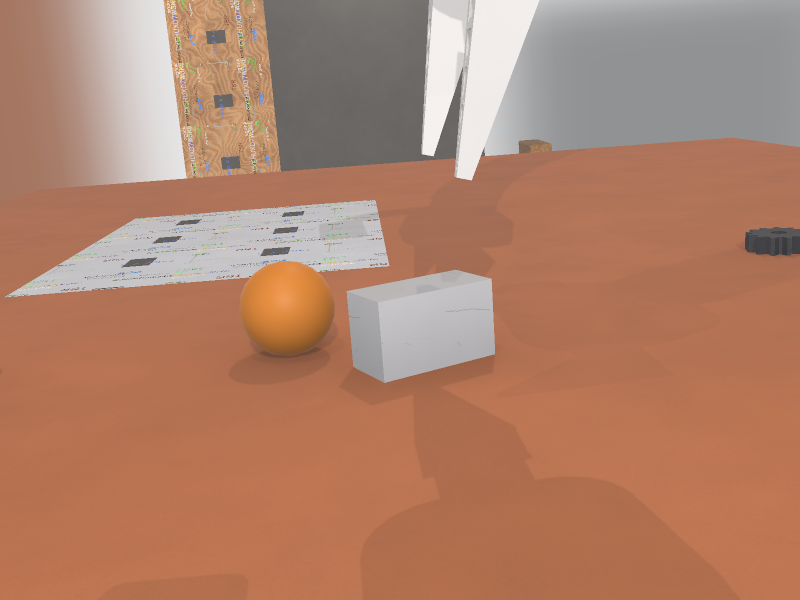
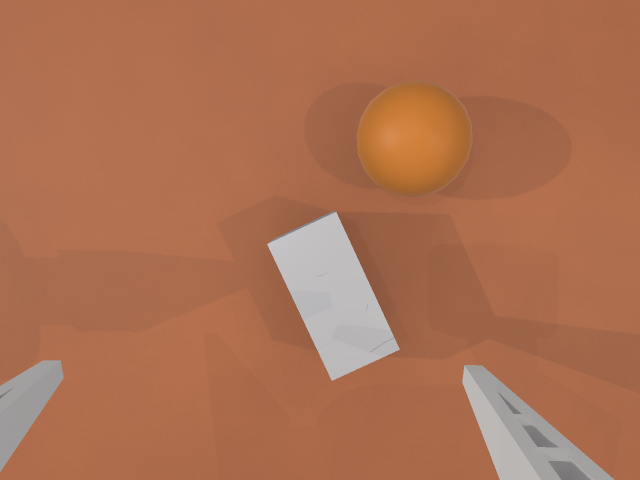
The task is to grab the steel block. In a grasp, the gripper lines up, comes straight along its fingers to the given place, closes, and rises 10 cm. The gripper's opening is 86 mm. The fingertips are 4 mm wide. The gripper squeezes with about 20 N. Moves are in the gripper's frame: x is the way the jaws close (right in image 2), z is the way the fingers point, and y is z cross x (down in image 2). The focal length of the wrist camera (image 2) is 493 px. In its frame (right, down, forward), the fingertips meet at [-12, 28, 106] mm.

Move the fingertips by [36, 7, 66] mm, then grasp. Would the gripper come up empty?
No

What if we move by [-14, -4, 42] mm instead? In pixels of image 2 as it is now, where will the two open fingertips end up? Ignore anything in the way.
[82, 274] and [376, 278]

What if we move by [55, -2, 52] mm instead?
[318, 271] and [590, 275]

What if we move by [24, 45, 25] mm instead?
[208, 456] and [501, 459]
